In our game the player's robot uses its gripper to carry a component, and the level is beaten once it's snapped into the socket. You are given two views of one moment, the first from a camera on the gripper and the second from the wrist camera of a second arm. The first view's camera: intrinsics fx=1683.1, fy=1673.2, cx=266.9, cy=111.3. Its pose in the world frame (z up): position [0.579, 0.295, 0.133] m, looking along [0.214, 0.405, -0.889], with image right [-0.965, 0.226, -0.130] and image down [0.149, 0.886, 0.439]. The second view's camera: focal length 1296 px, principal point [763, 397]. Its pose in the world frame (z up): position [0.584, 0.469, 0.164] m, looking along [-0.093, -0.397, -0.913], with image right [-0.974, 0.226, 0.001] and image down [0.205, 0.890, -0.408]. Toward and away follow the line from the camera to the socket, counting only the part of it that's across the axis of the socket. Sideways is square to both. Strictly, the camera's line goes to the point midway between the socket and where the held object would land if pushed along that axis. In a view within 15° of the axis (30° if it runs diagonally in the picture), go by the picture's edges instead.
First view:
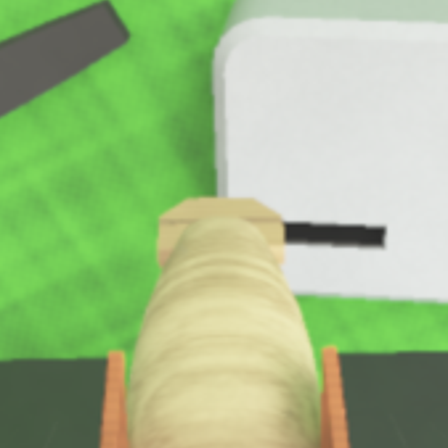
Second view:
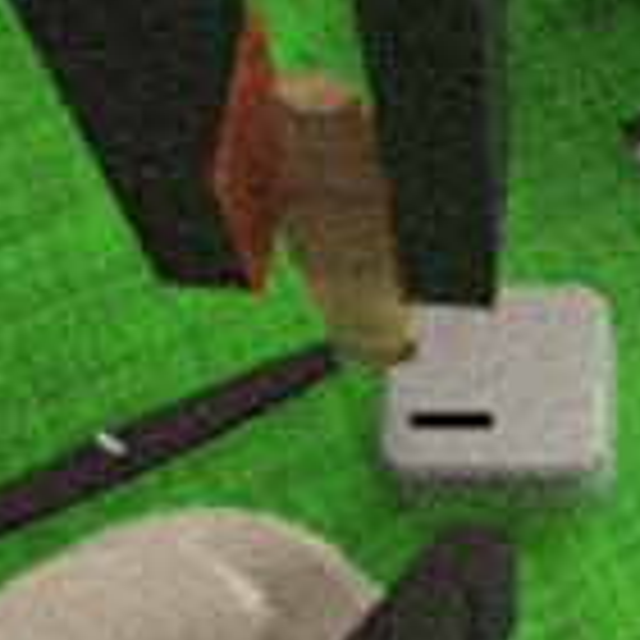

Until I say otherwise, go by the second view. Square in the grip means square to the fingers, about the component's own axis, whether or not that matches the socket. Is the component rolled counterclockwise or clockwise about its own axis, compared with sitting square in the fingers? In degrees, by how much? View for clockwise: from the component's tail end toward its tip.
0°
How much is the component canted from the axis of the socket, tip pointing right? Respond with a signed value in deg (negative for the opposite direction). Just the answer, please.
-8
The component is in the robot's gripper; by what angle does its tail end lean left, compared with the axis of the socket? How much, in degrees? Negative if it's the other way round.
-8
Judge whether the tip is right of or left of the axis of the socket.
left
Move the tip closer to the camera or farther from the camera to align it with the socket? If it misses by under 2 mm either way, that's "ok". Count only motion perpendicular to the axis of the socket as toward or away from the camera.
closer
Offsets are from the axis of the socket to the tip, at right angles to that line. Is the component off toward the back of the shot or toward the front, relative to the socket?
Toward the back
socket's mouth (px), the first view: [325, 234]
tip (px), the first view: [220, 202]
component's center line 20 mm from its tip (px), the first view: [222, 309]
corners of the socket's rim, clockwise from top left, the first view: [267, 222], [383, 228], [383, 247], [267, 241]
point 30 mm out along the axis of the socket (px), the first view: [292, 399]
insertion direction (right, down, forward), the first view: [0.13, -0.44, 0.89]
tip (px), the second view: [380, 361]
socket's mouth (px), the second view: [451, 420]
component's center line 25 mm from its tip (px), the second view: [361, 283]
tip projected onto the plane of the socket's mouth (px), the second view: [392, 379]
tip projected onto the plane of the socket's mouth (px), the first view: [230, 171]
